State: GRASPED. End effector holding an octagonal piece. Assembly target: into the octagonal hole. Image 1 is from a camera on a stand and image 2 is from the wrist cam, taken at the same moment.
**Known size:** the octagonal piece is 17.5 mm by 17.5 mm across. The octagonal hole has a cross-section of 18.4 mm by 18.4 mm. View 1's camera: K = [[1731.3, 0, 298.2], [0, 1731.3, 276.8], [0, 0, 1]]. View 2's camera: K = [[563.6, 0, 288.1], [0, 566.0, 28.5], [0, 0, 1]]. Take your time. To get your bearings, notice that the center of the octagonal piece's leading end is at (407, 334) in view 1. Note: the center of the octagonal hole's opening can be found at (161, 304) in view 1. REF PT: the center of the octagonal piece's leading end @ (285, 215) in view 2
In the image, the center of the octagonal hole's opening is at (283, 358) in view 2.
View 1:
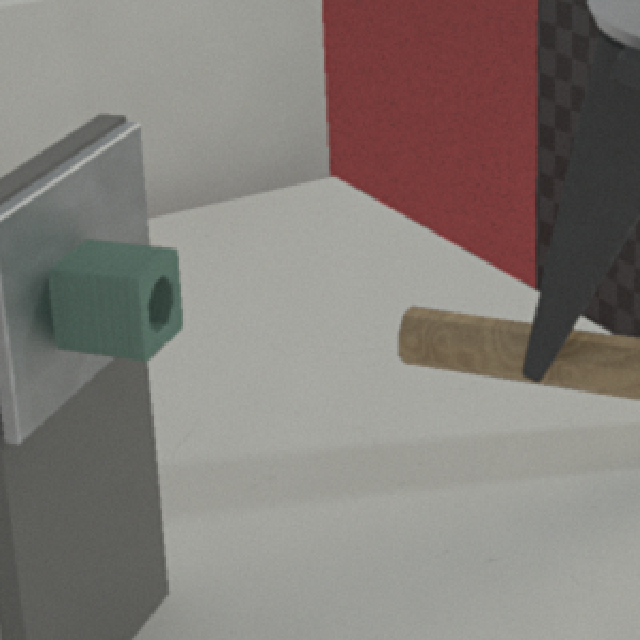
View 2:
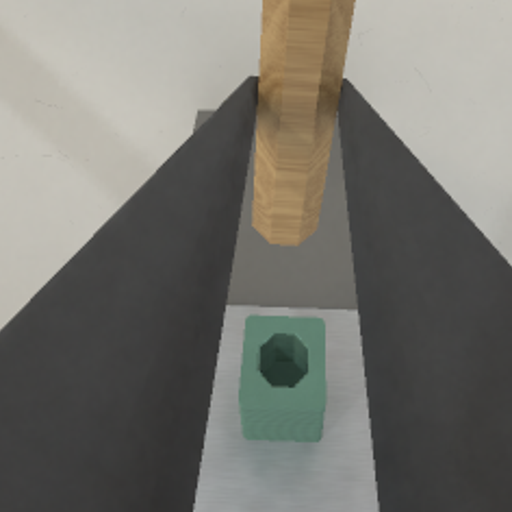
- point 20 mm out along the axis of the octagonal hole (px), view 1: (214, 311)
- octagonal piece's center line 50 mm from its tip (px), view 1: (556, 356)
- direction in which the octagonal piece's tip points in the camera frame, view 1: [-0.91, -0.13, 0.41]
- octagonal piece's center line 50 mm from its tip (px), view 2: (299, 81)
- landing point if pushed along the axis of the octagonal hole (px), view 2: (283, 358)
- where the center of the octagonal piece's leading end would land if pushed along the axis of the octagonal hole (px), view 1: (161, 304)
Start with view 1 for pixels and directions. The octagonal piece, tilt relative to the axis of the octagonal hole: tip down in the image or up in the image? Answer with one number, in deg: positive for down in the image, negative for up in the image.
-1
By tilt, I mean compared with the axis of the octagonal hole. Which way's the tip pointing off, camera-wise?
Away from the camera.
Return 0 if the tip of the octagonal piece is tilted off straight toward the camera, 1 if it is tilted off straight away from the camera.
1
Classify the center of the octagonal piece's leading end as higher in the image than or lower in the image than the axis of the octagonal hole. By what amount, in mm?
0.0 mm
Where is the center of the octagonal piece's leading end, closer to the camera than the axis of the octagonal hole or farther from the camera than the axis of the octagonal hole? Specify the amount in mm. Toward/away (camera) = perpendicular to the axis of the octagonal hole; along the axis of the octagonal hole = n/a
0.0 mm
